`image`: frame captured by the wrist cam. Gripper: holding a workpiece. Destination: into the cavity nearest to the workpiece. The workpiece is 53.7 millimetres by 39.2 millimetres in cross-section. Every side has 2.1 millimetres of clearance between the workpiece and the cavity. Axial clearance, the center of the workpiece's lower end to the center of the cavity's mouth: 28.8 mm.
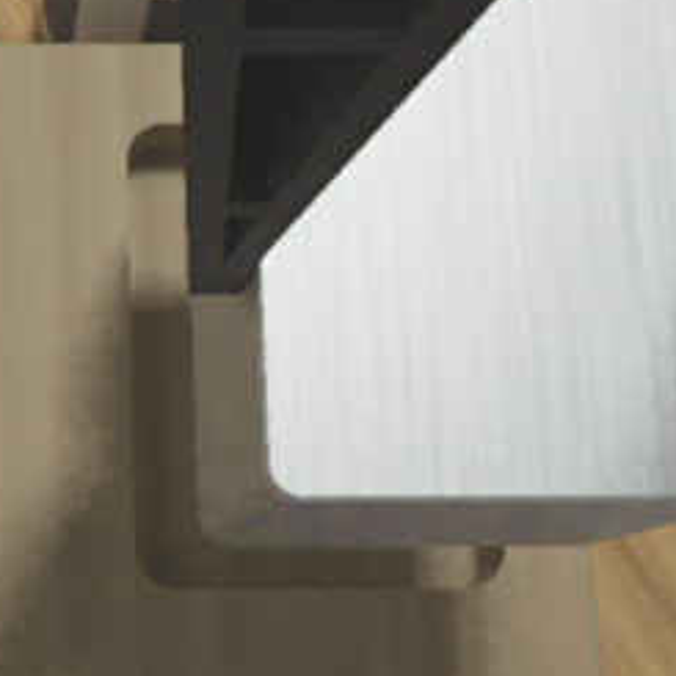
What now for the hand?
It's lined up and straight, so push it straight in.
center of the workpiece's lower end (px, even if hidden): [385, 280]
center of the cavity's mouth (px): [310, 348]
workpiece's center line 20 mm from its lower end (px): [451, 212]
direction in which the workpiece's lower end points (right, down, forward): [0.00, 0.19, 0.98]
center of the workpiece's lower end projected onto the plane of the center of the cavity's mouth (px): [317, 349]
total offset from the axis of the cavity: 0.8 mm
